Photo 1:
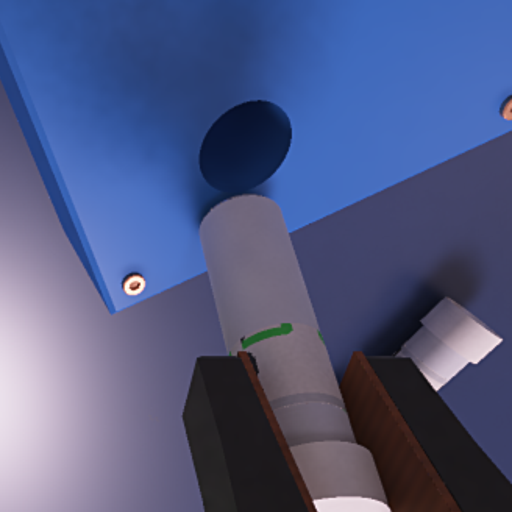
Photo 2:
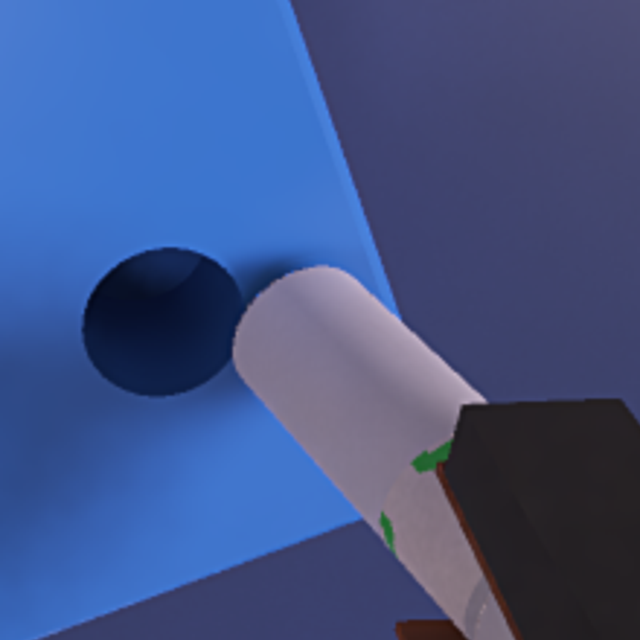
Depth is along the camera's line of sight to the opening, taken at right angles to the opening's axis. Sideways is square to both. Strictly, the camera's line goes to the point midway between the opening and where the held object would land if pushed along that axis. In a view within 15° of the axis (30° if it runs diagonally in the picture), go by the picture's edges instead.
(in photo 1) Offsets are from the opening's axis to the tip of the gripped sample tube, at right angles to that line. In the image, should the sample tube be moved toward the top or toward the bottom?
Top
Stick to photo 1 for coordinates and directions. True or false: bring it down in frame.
False
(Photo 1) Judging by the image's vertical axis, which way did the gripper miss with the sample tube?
Down
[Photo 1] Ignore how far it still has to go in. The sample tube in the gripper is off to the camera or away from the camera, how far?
Away from the camera, 8.1 mm.
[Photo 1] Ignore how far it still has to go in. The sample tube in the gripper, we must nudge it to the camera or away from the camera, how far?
To the camera, 8.1 mm.
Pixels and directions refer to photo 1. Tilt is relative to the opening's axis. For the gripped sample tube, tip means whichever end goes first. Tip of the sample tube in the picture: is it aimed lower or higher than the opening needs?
higher
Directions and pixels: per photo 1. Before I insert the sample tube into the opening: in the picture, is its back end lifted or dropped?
Dropped
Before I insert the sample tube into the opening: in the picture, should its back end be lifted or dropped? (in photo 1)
Lifted
